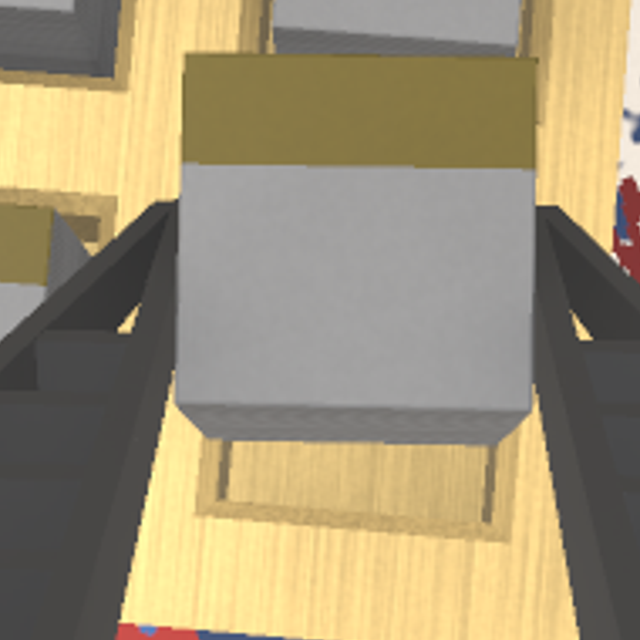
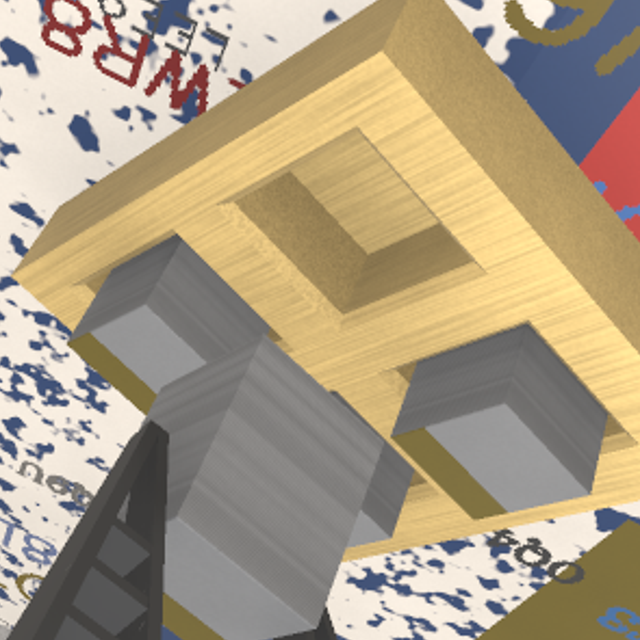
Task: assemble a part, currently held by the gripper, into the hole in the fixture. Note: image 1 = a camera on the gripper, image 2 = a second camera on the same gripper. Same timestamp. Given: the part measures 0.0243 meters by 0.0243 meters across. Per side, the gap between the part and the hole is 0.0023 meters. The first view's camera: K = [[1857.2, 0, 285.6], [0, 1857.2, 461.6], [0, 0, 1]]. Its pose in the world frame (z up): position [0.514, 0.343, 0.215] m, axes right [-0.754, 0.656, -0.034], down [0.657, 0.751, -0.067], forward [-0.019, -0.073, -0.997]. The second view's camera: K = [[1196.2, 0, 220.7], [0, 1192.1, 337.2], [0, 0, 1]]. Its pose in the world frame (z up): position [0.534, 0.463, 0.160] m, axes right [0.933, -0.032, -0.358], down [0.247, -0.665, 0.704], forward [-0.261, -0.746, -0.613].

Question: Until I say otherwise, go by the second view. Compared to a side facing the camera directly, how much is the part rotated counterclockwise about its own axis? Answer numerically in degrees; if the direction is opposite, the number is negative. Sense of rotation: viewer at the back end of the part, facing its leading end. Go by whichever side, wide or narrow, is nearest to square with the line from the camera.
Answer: -28
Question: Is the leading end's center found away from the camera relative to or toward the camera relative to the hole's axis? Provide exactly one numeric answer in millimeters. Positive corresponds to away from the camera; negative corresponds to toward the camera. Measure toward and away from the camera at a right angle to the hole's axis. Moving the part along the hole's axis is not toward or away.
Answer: 2.3
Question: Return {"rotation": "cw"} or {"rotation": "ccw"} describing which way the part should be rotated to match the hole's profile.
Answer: {"rotation": "cw"}
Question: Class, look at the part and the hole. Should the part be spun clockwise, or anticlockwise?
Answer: clockwise
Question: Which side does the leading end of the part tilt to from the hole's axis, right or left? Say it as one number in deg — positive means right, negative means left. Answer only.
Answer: 0
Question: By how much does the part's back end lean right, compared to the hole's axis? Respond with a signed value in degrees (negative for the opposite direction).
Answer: 0
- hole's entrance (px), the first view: [365, 372]
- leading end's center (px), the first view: [354, 300]
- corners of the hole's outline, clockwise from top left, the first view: [239, 224], [515, 246], [493, 522], [215, 498]
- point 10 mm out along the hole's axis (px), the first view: [366, 360]
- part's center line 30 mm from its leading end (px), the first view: [356, 233]
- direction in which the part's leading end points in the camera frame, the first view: [0.03, 0.07, 1.00]
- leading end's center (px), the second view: [270, 412]
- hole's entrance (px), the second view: [346, 239]
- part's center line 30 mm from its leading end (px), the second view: [194, 582]
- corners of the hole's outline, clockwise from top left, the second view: [229, 209], [355, 140], [470, 269], [339, 322]
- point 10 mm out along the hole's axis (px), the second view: [328, 280]
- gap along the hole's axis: 36.5 mm
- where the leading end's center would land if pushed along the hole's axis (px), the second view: [344, 248]
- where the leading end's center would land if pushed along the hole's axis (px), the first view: [353, 354]
